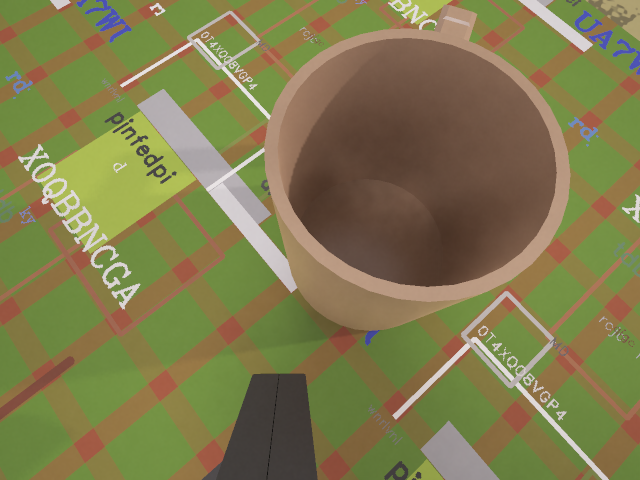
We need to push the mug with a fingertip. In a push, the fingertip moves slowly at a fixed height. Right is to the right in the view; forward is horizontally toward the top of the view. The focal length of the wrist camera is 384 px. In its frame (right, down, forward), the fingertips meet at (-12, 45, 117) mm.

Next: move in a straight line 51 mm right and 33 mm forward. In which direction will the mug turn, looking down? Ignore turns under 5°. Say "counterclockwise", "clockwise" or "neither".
counterclockwise
